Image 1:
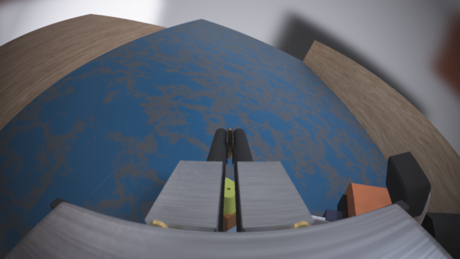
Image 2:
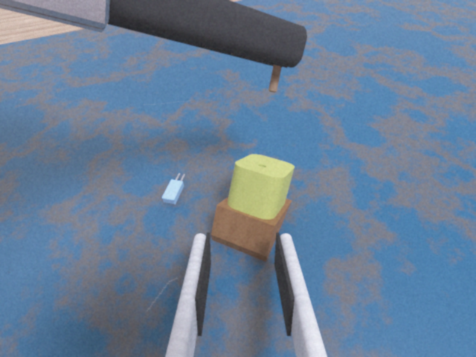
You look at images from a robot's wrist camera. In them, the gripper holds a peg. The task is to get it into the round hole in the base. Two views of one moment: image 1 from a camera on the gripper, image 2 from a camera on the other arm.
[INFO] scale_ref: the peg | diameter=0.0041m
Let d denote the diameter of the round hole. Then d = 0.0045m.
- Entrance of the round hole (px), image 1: (228, 188)
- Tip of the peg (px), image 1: (229, 158)
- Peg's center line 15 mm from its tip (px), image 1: (230, 143)
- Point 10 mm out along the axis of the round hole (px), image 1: (228, 180)
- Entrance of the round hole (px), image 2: (262, 165)
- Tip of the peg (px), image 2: (272, 92)
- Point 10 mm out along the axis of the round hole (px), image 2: (266, 147)
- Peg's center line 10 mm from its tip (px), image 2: (276, 70)
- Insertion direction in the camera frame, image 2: [-0.19, 0.93, 0.32]
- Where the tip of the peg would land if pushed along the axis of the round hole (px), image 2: (255, 166)
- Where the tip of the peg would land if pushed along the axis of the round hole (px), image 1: (229, 191)
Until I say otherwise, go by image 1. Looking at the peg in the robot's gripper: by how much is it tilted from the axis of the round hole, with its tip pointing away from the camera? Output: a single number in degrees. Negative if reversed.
+2
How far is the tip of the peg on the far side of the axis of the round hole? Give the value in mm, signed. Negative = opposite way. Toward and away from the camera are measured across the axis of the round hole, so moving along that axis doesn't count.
-5
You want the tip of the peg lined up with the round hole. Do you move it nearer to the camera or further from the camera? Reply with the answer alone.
Further
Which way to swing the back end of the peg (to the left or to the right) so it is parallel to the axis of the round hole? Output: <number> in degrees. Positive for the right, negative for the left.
0
